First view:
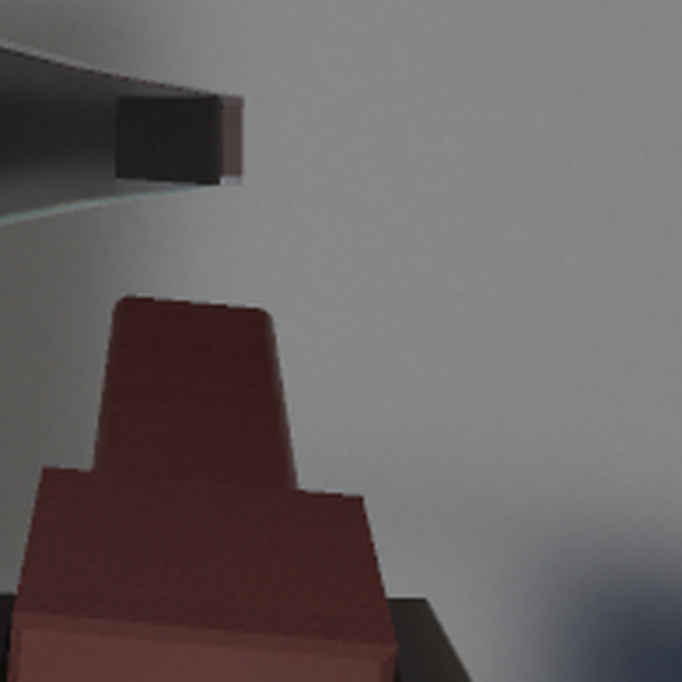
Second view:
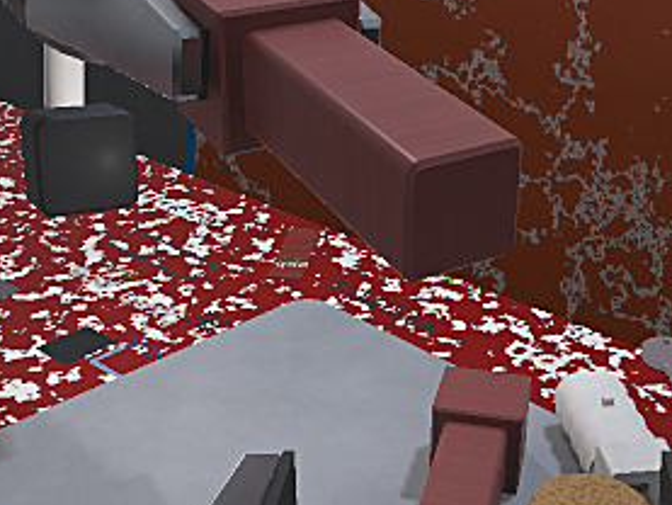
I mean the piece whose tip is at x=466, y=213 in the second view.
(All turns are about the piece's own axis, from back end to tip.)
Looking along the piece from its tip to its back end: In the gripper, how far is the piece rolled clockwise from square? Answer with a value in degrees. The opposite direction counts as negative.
-6

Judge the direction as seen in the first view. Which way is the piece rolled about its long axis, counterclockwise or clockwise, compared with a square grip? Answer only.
Clockwise

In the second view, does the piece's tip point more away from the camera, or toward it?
Toward

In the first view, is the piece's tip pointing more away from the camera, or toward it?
Away

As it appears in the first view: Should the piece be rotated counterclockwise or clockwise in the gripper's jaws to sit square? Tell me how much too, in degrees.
Counterclockwise, 6°
